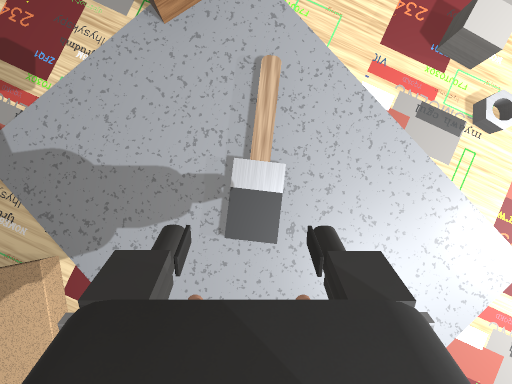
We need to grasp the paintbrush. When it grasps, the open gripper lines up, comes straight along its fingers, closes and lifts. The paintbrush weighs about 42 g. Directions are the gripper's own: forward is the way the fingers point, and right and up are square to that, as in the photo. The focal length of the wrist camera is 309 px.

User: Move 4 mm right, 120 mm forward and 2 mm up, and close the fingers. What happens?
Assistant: It's held firmly, and lifts cleanly.
